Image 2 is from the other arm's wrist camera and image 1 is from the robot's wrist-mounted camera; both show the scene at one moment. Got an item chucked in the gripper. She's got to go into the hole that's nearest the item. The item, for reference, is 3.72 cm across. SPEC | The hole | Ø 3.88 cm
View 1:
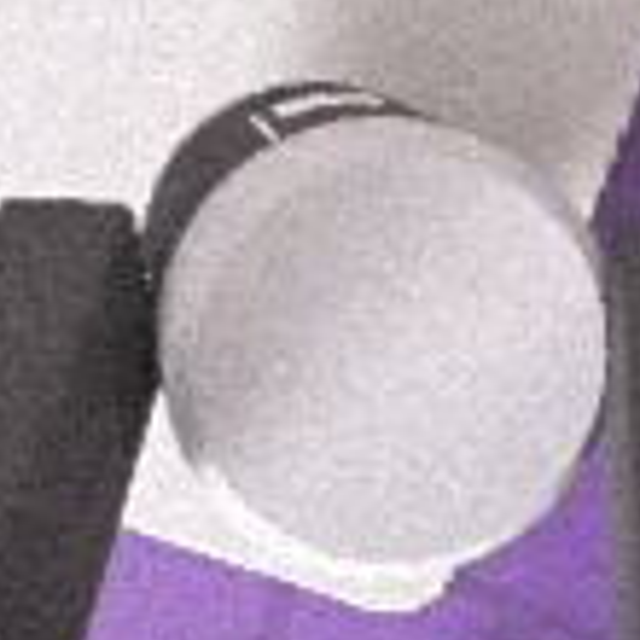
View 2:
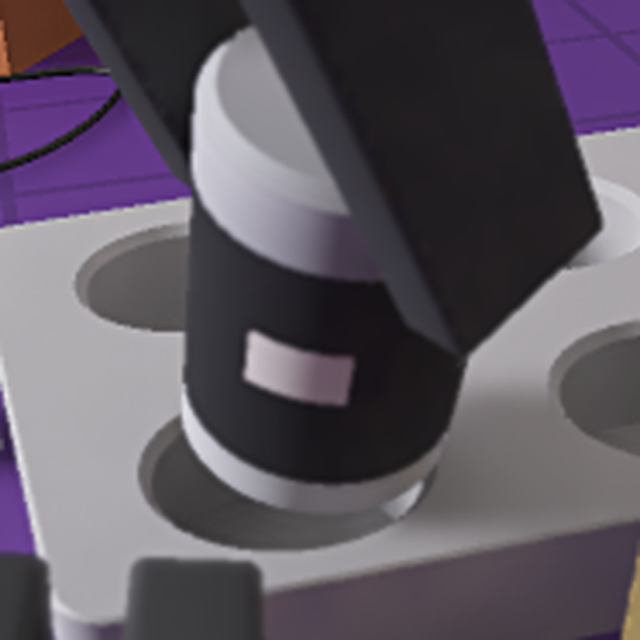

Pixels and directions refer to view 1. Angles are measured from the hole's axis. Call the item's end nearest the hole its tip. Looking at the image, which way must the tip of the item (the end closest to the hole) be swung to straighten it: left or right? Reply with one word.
right
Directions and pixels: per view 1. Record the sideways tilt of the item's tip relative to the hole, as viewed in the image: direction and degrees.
Left, 16°
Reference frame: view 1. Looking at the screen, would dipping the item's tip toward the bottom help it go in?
Yes
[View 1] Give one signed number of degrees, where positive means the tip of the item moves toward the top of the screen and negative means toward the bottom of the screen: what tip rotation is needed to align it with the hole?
-2
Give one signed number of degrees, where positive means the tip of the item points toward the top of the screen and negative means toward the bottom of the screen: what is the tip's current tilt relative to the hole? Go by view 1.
2
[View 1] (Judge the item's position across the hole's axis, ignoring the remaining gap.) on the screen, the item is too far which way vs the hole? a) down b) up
b
